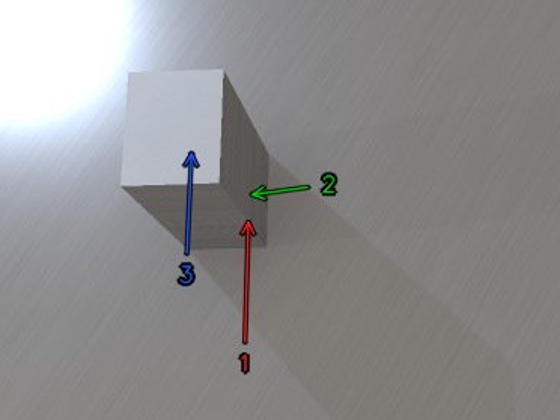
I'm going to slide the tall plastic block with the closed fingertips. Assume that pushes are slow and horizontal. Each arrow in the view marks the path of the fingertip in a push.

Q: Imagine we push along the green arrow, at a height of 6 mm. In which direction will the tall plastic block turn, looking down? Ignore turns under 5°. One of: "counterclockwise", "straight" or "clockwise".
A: straight
